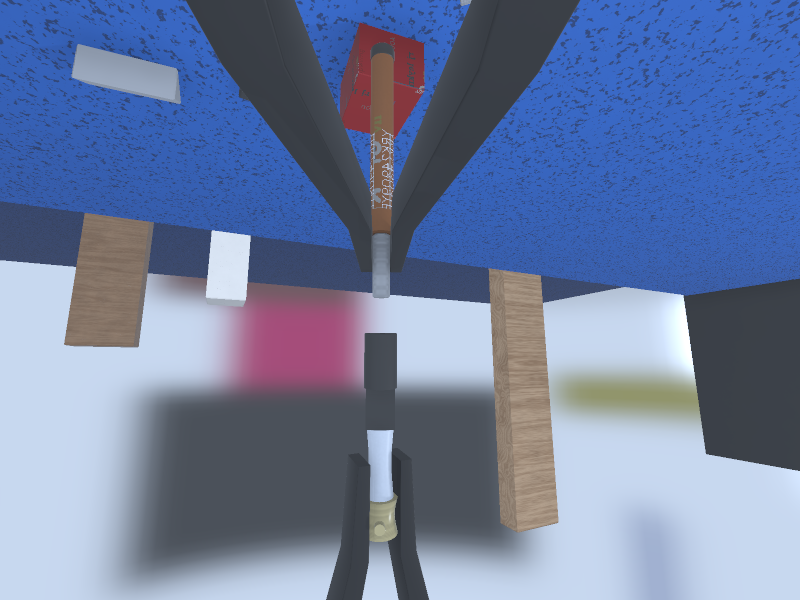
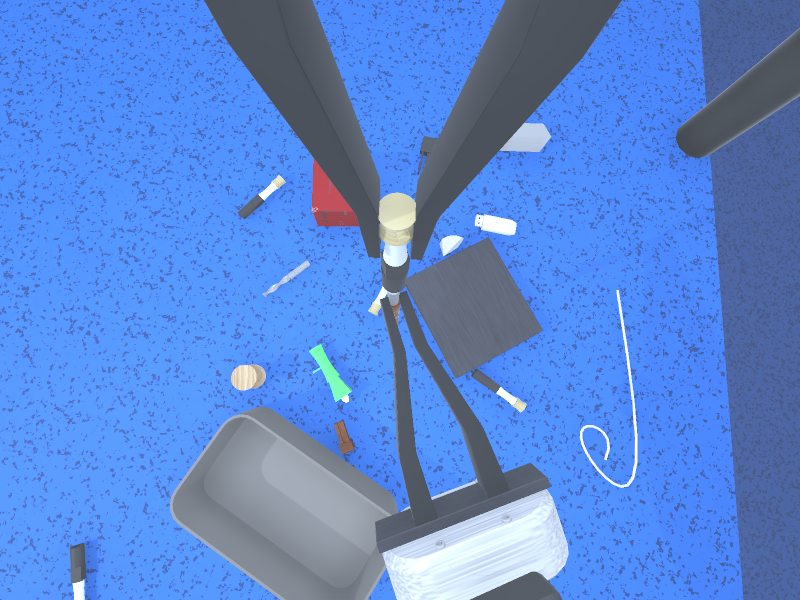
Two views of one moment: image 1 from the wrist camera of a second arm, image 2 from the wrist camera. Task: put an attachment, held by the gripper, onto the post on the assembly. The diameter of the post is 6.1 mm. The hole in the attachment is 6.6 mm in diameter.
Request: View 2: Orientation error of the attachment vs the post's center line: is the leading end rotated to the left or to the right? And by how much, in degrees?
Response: 0°
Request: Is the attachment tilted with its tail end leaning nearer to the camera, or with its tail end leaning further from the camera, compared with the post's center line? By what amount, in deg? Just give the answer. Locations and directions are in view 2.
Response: 0°
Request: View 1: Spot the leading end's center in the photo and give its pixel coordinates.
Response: x=380, y=333
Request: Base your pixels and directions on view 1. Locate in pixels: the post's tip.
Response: x=381, y=297
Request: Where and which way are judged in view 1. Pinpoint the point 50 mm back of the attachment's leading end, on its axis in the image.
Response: x=379, y=483
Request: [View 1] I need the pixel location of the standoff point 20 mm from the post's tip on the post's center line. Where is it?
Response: x=380, y=355
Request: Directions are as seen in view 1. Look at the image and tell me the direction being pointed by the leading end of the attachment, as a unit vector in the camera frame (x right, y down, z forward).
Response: [0.00, -1.00, 0.07]
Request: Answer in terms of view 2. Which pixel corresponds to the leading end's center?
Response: x=394, y=281
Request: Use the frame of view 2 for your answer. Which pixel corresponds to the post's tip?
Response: x=393, y=288
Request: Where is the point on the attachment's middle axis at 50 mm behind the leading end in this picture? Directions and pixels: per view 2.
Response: x=396, y=234
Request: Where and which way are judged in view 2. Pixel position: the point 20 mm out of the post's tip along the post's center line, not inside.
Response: x=394, y=275
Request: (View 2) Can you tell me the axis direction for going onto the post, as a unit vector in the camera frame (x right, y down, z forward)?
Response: [-0.01, 0.26, 0.96]
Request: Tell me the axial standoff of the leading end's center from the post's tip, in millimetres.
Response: 12.2 mm
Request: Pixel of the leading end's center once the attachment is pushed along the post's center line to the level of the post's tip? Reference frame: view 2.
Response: x=393, y=289
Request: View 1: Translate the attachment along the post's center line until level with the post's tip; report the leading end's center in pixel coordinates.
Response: x=381, y=297
